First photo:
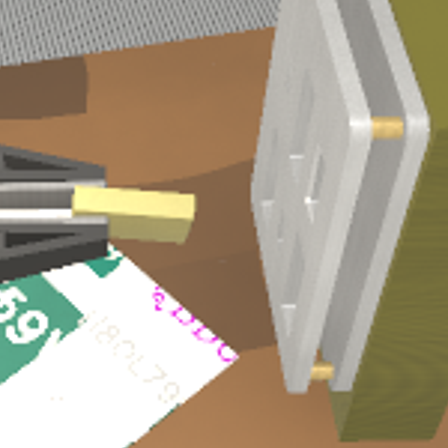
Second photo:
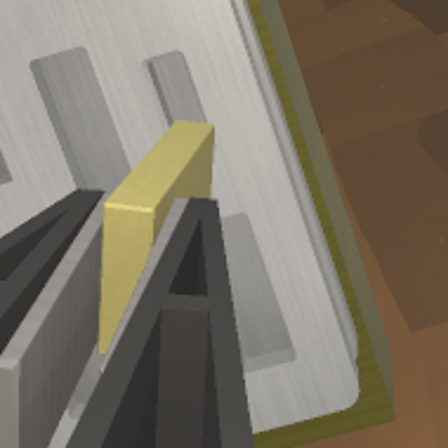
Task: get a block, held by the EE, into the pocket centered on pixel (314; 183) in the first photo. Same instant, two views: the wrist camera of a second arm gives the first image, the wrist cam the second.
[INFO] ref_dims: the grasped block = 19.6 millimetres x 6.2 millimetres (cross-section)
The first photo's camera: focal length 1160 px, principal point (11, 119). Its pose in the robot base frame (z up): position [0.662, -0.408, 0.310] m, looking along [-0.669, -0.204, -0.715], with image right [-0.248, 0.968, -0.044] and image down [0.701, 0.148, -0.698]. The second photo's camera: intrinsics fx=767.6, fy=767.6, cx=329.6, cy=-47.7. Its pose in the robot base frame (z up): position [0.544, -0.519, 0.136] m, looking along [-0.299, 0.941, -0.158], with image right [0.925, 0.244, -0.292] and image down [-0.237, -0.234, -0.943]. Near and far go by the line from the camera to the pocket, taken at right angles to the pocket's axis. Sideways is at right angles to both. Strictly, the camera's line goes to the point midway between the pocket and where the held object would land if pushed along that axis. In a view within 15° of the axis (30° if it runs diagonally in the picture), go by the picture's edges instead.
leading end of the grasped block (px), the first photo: (190, 219)
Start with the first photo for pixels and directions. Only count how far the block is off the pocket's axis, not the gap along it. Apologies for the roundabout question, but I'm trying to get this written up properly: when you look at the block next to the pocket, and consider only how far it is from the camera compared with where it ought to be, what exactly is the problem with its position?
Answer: It's too close to the camera
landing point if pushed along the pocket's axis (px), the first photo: (319, 216)
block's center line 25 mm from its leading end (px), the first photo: (86, 211)
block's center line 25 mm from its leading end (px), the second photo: (134, 268)
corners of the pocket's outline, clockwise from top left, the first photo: (318, 145), (323, 166), (311, 221), (306, 200)
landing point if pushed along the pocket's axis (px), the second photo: (222, 107)
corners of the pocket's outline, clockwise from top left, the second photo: (144, 64), (178, 54), (212, 149), (178, 158)
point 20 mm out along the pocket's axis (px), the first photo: (232, 186)
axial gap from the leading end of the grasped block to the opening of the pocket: 31 mm
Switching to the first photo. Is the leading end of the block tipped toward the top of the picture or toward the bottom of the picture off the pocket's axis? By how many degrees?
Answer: down, 6.0°
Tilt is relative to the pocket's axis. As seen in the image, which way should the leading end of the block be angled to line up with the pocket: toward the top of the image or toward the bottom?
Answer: top
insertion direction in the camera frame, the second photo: [0.01, -0.17, 0.99]
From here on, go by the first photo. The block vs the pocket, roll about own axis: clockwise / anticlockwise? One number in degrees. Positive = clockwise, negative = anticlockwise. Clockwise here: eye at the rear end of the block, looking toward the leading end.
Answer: 21.4
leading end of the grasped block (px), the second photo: (192, 181)
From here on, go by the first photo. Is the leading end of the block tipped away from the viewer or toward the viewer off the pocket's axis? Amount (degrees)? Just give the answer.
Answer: toward, 0.6°
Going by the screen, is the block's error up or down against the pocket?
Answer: The error is down on the screen.
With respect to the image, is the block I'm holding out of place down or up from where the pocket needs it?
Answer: down
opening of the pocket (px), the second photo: (178, 107)
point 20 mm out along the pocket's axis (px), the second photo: (154, 150)
